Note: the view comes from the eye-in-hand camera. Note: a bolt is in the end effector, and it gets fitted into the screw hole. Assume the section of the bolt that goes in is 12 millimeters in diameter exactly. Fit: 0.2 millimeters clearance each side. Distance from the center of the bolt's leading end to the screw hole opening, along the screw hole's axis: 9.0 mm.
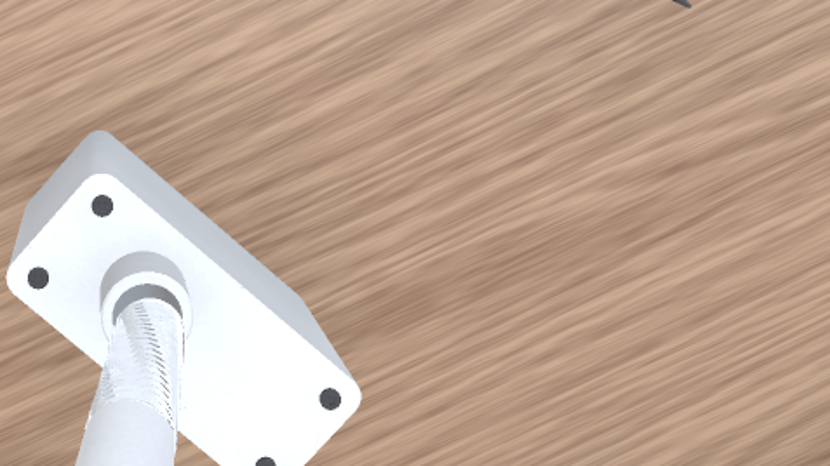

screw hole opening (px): (147, 317)
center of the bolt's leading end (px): (150, 331)
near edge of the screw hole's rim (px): (141, 284)
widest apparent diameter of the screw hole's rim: 71 px
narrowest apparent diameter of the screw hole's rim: 68 px
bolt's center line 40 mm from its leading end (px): (128, 445)
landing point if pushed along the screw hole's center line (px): (147, 312)
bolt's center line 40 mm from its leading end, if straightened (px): (168, 445)
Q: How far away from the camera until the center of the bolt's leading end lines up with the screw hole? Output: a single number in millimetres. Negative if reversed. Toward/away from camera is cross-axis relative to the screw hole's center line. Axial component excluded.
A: 1
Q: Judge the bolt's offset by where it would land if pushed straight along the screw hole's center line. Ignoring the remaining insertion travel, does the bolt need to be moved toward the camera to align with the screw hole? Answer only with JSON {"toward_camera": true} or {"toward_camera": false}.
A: {"toward_camera": false}
